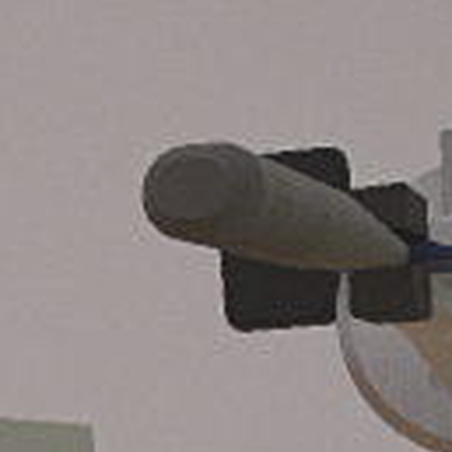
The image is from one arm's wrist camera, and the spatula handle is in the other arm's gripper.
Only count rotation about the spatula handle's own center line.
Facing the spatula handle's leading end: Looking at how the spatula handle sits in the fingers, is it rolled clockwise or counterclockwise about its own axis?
Clockwise
